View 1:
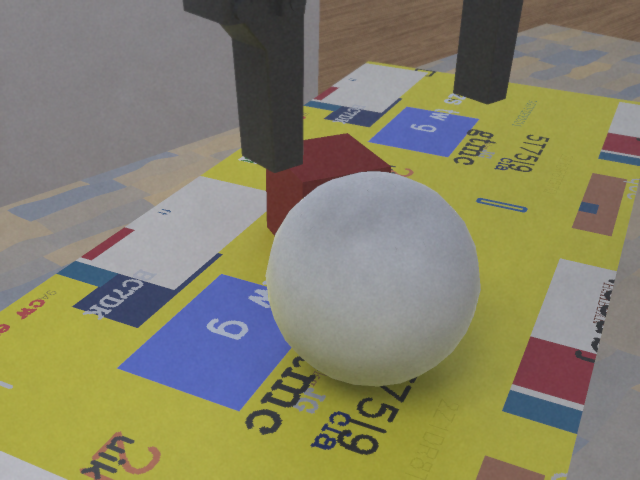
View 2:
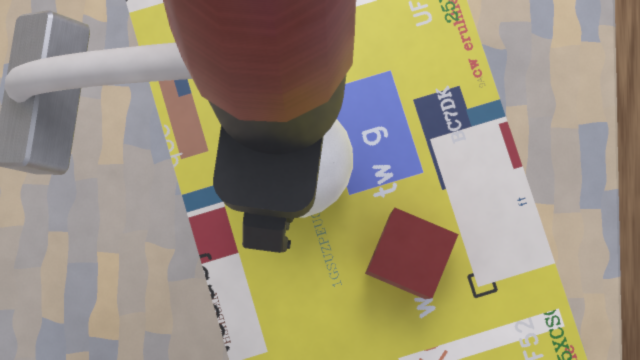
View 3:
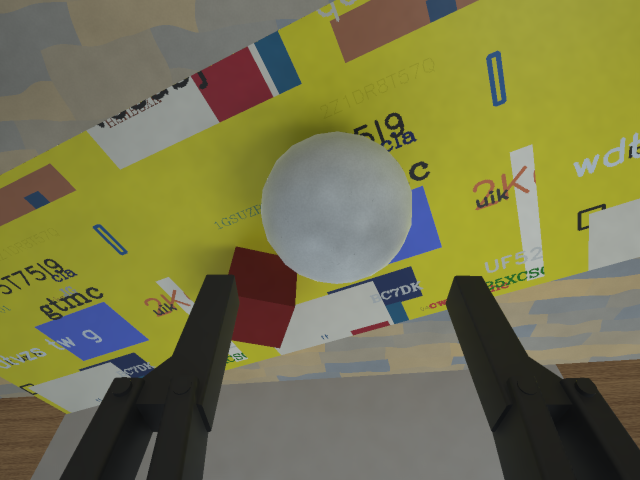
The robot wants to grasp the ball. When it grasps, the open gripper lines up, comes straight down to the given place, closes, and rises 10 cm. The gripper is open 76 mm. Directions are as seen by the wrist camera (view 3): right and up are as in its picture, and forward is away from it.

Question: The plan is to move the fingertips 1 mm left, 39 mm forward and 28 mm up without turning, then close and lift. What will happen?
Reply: It's held firmly, and lifts cleanly.
